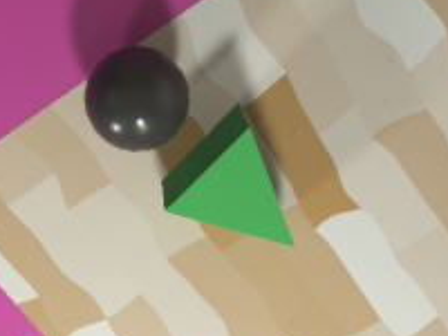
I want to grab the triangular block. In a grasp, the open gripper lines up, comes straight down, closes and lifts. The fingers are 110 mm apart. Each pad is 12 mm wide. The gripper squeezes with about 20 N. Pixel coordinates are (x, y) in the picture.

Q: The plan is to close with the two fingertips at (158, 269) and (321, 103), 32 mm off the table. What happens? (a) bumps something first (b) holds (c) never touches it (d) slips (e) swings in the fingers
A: b
